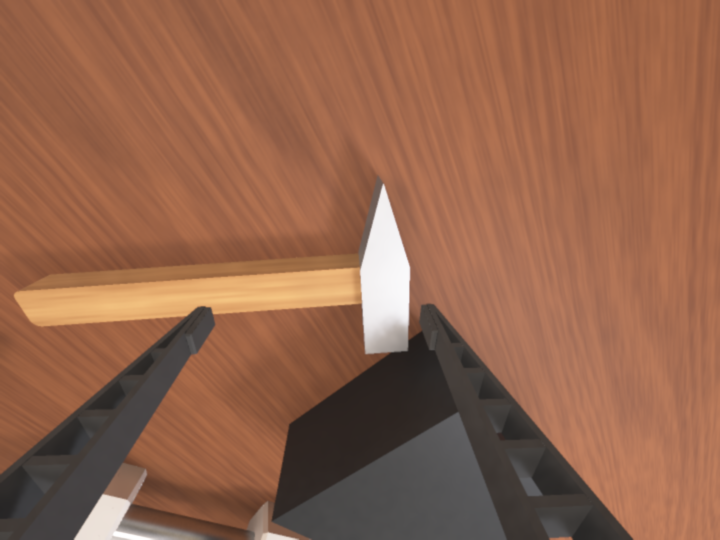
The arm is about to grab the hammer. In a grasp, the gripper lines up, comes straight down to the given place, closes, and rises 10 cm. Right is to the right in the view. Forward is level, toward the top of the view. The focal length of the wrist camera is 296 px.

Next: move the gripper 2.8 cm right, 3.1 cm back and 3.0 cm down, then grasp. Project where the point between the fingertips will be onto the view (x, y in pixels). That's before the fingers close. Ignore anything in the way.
[383, 328]

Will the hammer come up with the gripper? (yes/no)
no

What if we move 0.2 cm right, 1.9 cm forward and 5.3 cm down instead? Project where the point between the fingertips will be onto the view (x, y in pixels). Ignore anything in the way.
[329, 220]

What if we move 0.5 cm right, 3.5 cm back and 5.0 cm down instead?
[339, 314]

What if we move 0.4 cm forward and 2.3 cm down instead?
[322, 276]

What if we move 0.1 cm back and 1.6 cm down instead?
[321, 293]
